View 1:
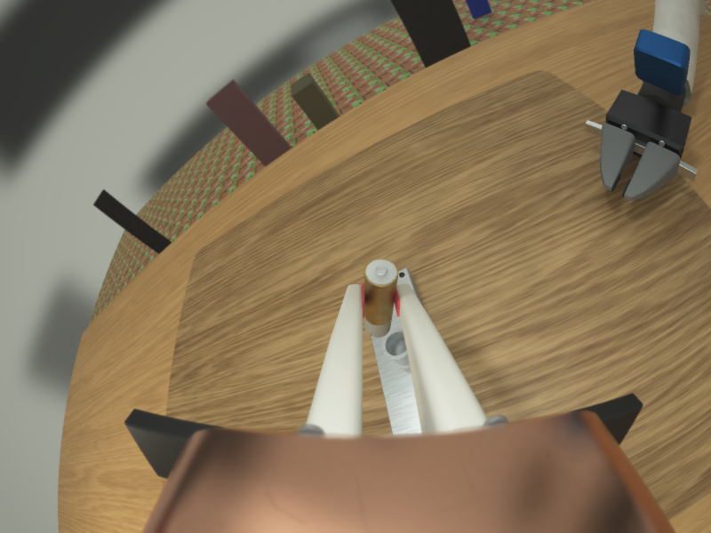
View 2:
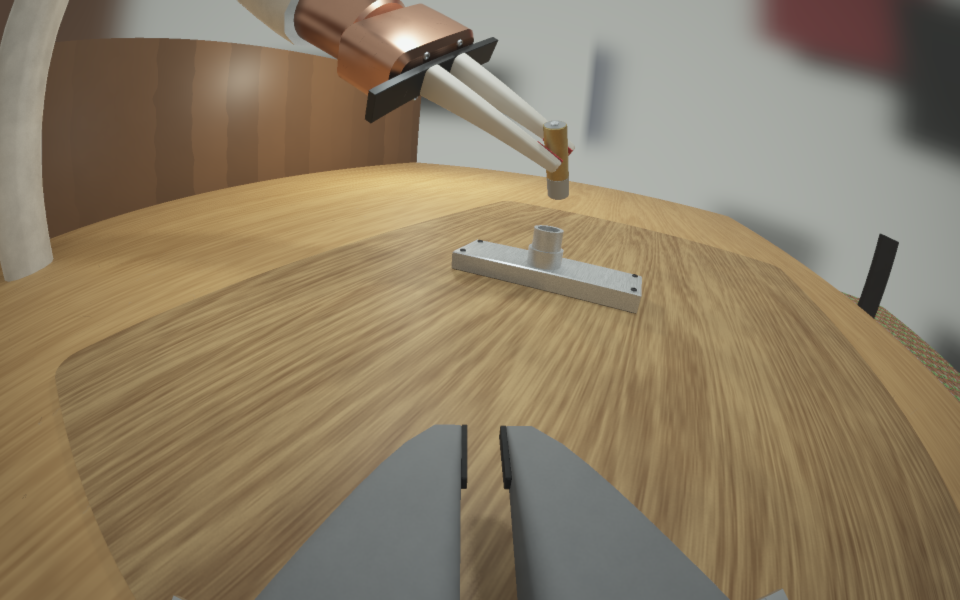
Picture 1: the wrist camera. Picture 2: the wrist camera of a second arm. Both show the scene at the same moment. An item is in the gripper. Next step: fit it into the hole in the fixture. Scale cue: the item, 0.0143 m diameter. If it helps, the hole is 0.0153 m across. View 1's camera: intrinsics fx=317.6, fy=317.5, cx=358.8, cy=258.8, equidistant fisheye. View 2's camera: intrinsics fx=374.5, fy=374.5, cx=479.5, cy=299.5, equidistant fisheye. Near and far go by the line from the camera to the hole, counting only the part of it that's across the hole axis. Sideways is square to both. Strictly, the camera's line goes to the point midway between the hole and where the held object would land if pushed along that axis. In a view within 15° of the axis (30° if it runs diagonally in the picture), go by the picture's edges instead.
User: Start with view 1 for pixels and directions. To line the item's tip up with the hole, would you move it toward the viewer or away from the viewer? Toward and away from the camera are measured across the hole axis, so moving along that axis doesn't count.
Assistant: Toward
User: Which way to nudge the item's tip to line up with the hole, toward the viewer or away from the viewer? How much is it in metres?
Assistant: Toward, 0.0028 m
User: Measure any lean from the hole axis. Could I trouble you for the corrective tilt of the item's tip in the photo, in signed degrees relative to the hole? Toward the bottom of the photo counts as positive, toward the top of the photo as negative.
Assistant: -21.5°
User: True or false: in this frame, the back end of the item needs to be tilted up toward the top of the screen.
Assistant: False
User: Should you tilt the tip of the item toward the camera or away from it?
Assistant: toward
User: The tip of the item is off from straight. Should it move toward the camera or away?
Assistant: toward
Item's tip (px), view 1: [377, 325]
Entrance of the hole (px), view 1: [396, 343]
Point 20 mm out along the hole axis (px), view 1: [382, 332]
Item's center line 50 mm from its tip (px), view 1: [381, 271]
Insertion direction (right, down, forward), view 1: [0.48, 0.52, 0.71]
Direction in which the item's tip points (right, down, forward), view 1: [0.02, 0.62, 0.78]
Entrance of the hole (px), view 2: [549, 228]
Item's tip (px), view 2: [558, 194]
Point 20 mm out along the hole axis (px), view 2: [553, 199]
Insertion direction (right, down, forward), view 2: [-0.09, 0.91, 0.41]
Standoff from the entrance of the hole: 0.0241 m
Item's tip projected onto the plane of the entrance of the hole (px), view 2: [553, 229]
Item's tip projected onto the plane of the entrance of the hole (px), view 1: [394, 339]
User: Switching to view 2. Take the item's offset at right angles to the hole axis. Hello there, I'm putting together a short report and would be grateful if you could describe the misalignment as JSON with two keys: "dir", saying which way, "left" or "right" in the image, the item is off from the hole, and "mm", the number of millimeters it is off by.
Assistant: {"dir": "right", "mm": 2.9}
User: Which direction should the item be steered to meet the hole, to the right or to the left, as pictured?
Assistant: It should be steered to the left.
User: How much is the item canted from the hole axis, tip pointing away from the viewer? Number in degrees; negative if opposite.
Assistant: 26.9
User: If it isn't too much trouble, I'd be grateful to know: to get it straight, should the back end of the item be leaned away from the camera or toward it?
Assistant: Away
